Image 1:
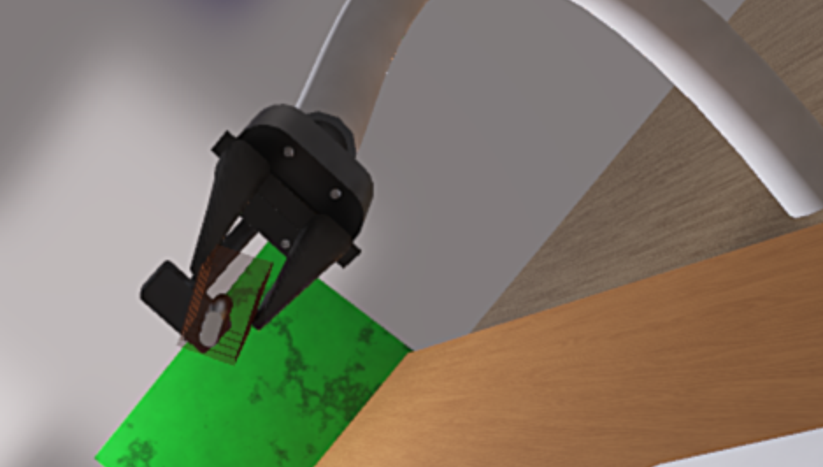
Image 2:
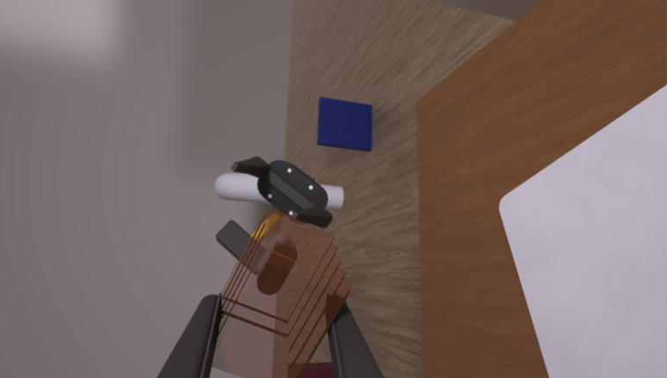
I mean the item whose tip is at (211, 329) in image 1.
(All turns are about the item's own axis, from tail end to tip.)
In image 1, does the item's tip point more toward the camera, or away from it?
toward
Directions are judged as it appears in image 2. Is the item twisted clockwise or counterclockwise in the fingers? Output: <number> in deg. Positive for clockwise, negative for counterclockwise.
24
